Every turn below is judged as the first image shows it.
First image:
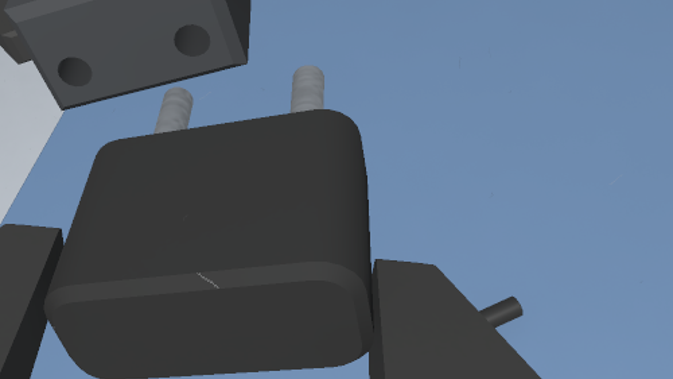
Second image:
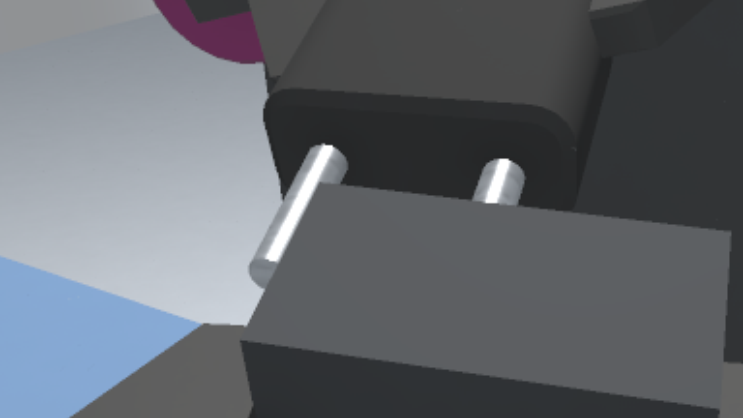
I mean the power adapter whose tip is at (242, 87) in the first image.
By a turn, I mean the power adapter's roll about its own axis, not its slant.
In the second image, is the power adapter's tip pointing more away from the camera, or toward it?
toward

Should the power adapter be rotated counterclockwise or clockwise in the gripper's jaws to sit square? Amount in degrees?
clockwise, 16°
